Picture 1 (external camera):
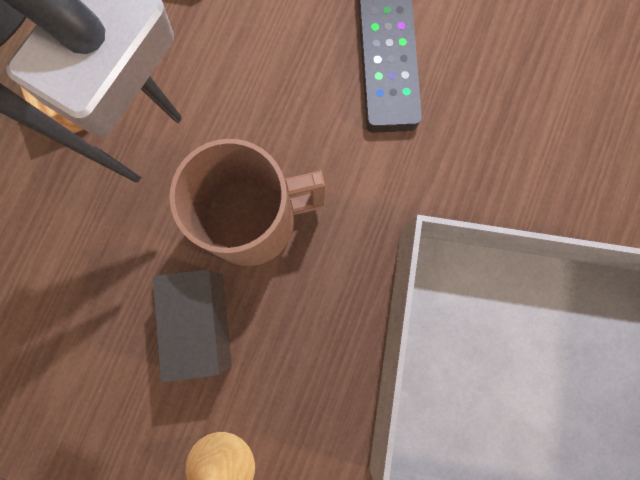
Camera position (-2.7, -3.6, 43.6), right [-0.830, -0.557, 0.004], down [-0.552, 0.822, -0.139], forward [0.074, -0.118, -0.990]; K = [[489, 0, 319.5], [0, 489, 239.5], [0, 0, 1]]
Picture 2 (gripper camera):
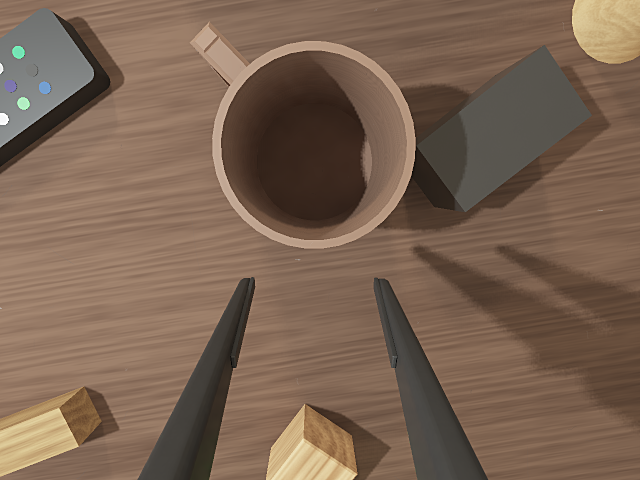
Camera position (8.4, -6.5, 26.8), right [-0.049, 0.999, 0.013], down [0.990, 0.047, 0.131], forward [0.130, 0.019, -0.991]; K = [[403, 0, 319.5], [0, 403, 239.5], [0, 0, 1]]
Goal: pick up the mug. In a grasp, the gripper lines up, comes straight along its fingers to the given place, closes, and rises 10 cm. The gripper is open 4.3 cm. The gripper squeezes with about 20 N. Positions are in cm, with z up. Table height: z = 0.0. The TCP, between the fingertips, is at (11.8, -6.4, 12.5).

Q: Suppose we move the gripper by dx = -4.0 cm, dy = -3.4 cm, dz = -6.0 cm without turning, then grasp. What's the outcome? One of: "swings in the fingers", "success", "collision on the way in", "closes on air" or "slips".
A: success

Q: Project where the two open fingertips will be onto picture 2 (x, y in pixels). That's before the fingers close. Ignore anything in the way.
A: (206, 171) and (293, 172)

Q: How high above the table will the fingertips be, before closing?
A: 6.6 cm
